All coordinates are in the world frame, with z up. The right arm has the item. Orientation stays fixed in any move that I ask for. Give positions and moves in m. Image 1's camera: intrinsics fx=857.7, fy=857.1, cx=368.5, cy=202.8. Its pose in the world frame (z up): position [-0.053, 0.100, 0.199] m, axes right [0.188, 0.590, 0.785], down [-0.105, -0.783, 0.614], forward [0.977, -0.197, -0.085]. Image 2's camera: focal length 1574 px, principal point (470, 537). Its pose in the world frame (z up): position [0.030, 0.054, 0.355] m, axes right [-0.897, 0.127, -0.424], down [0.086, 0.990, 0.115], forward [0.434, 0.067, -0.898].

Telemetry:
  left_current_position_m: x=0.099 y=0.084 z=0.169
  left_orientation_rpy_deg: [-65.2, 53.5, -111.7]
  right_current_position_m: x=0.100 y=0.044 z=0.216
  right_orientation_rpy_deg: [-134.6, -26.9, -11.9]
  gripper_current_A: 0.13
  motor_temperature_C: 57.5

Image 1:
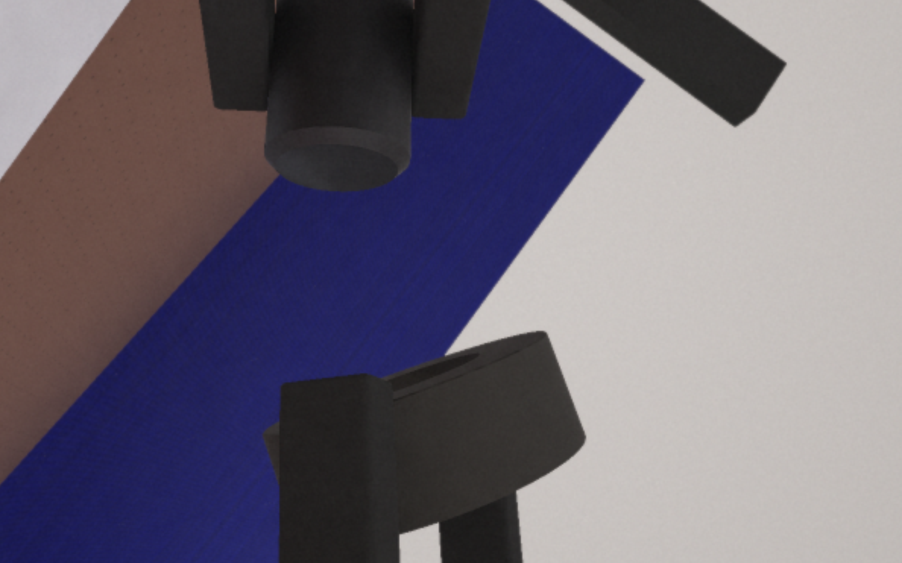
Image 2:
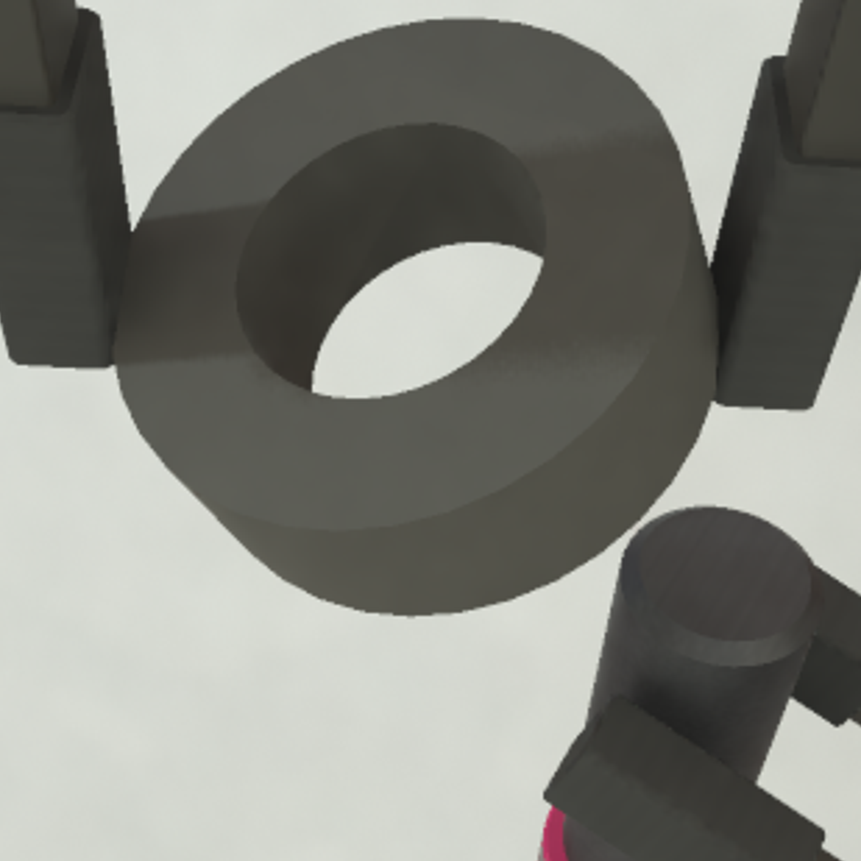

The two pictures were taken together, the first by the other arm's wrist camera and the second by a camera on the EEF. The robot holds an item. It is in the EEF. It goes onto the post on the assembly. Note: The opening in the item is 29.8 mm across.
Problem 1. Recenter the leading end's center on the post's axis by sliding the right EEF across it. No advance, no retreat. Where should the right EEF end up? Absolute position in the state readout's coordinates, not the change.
x=0.070 y=0.051 z=0.202
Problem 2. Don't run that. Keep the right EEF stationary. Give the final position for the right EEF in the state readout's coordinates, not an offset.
x=0.100 y=0.044 z=0.216
